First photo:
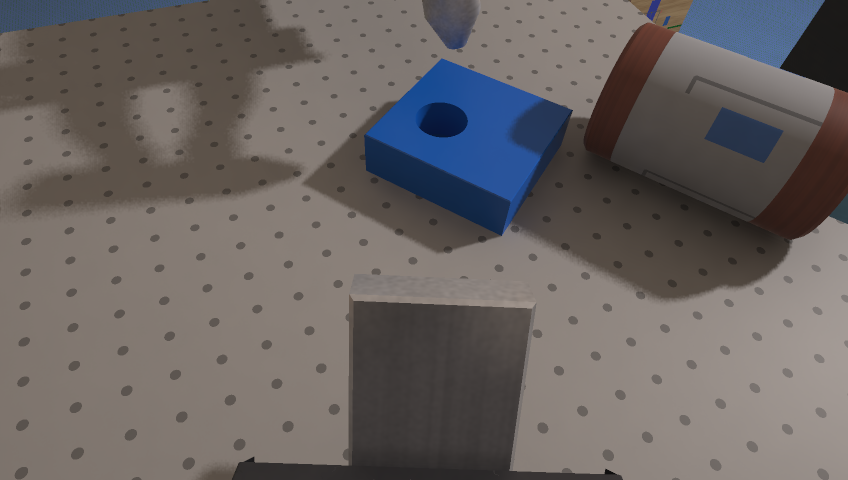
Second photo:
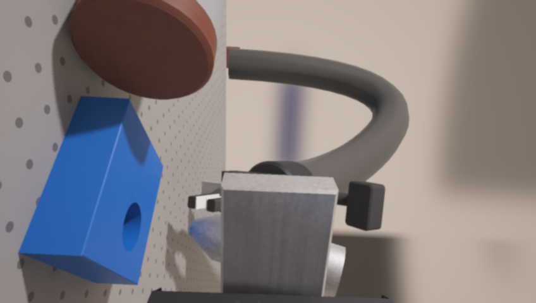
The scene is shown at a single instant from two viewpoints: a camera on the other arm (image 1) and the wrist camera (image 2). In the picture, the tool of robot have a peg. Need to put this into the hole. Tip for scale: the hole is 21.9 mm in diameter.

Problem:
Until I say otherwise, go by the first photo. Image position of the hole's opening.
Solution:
[441, 119]
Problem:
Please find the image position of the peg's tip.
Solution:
[456, 44]
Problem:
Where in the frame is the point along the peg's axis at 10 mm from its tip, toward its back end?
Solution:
[453, 18]
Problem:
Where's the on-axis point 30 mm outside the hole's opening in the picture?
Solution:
[447, 56]
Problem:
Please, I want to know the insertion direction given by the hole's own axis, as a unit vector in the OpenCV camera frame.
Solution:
[-0.05, 0.60, 0.80]
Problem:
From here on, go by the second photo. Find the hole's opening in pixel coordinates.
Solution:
[132, 226]
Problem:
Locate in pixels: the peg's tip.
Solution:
[193, 226]
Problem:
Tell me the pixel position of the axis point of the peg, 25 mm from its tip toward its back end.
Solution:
[248, 244]
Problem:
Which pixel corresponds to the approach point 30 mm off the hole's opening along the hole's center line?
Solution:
[198, 229]
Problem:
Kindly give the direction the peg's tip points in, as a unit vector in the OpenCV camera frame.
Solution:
[-0.95, -0.25, 0.18]
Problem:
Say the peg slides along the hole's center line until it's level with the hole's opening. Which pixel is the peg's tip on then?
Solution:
[124, 223]
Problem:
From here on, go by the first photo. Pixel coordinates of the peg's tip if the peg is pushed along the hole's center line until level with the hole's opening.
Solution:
[449, 105]
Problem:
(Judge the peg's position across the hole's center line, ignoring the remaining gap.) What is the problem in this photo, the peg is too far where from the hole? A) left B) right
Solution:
B
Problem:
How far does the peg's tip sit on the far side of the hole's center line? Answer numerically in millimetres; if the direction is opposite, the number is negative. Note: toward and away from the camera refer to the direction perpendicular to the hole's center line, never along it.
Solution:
9.1
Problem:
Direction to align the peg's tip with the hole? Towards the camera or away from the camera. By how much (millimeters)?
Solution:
Towards, 9.1 mm
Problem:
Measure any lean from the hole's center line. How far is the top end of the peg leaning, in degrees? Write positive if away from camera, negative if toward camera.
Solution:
+10°
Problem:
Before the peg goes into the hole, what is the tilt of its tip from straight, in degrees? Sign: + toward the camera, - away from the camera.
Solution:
+10°
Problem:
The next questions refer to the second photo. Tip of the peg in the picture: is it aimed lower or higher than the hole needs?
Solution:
higher
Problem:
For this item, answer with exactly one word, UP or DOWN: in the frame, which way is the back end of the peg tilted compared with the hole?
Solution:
DOWN
